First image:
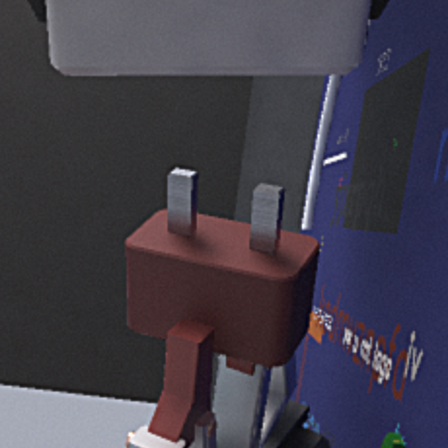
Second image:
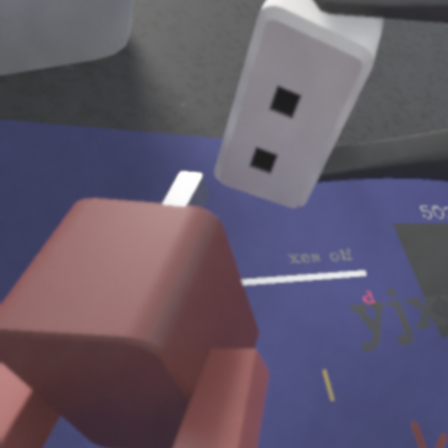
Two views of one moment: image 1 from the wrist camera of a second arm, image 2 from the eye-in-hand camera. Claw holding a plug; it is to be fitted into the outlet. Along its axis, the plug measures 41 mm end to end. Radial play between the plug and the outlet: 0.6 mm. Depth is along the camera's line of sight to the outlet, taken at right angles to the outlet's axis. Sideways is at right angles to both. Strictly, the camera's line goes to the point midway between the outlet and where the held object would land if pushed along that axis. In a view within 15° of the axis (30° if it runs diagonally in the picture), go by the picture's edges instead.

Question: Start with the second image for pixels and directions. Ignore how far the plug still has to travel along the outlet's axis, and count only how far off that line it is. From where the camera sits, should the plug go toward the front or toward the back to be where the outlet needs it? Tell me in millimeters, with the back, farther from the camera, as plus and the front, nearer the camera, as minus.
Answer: -3.6 mm

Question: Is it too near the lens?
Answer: No

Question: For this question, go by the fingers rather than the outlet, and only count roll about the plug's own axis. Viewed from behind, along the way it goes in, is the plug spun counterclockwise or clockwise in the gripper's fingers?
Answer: clockwise

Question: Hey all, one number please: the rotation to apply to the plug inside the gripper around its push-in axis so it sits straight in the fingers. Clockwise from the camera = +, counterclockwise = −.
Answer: -6°

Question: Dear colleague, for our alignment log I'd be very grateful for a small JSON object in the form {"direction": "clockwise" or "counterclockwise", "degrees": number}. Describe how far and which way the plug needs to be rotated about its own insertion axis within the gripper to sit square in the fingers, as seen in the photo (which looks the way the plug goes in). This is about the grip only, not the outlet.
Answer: {"direction": "counterclockwise", "degrees": 6}

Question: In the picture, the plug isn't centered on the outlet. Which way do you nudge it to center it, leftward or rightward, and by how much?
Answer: Rightward, 5.2 mm

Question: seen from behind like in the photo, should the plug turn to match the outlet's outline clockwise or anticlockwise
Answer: clockwise
